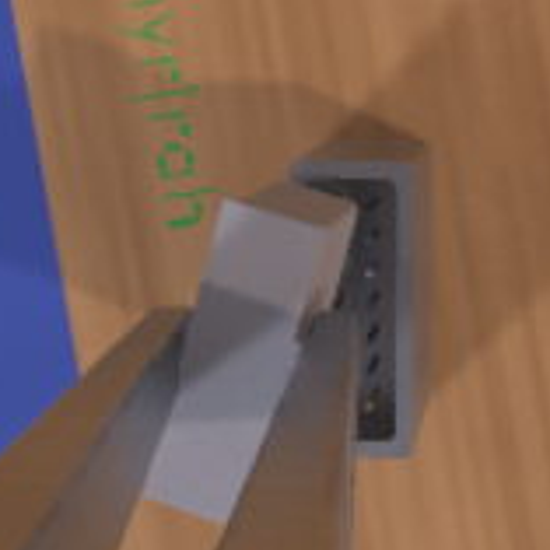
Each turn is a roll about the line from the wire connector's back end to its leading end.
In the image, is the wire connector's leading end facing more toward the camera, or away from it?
Away
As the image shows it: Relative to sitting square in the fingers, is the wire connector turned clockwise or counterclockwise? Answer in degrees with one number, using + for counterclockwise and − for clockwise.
-15
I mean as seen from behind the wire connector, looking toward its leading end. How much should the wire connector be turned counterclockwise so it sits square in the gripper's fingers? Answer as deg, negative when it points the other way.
15
